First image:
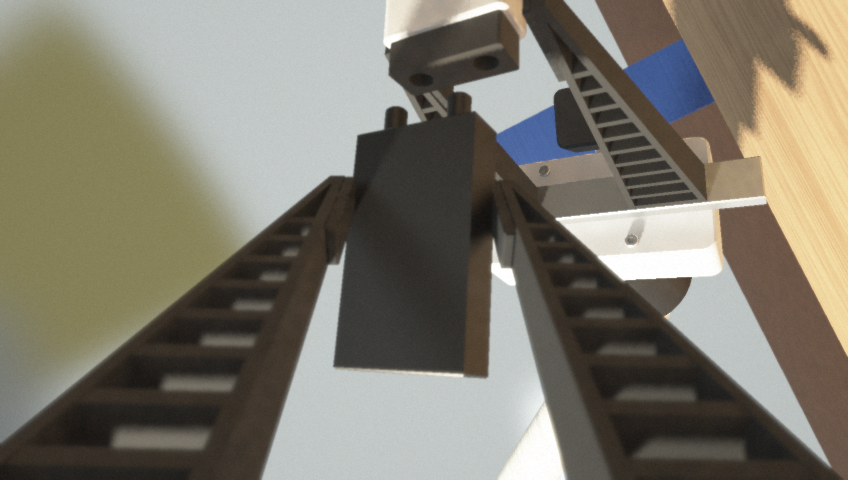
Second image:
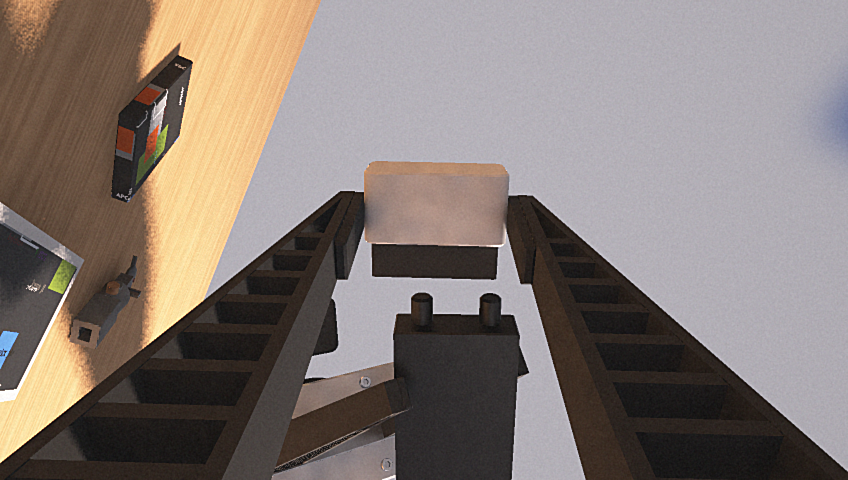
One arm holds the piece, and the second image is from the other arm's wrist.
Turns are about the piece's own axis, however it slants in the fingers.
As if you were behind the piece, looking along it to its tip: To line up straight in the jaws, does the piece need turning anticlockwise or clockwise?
clockwise
